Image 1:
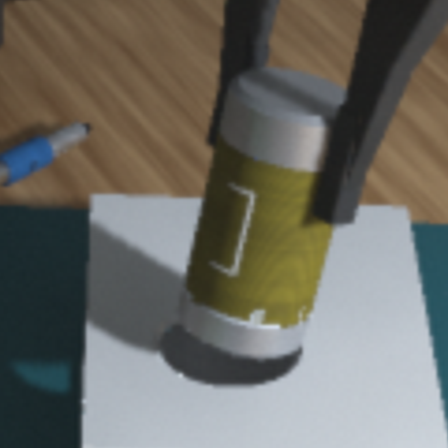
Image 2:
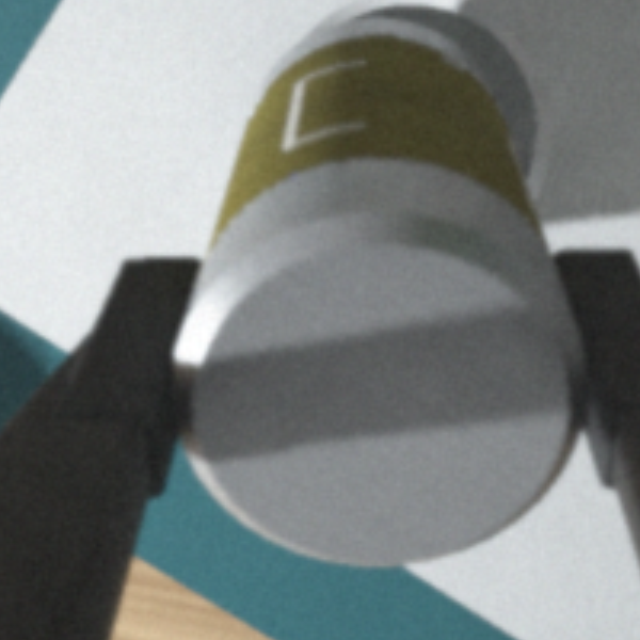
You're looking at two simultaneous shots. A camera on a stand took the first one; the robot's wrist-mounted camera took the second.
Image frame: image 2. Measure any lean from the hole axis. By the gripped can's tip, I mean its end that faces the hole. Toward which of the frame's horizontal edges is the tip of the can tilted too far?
Toward the top edge

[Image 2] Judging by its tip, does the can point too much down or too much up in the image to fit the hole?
up
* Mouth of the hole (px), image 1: x=226, y=345
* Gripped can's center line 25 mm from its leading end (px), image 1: x=259, y=247
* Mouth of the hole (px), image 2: x=409, y=136
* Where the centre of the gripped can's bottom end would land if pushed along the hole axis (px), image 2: x=375, y=134
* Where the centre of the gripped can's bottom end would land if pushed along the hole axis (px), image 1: x=237, y=353
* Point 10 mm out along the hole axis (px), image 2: x=412, y=147
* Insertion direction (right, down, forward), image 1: [-0.04, 0.78, 0.62]
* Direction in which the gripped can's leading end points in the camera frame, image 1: [-0.18, 0.83, 0.52]
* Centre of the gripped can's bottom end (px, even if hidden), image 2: x=375, y=142
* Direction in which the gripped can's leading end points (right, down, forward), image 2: [-0.01, -0.44, 0.90]
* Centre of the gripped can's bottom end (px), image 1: x=239, y=331
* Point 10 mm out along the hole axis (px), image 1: x=229, y=314
